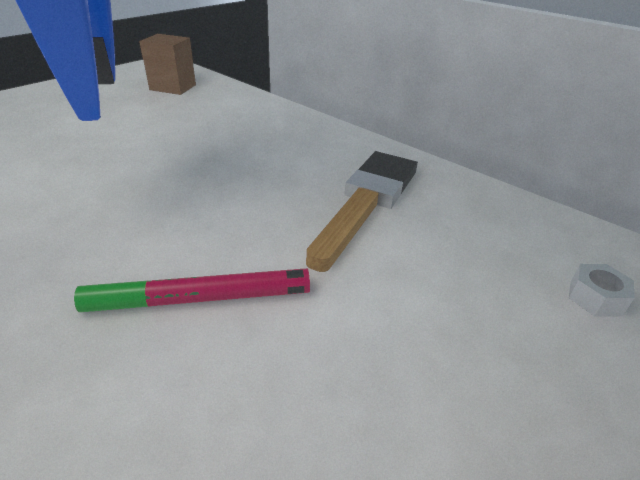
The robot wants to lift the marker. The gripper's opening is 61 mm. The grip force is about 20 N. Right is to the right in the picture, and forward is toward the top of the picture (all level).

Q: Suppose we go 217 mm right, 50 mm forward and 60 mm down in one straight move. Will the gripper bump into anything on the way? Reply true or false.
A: false
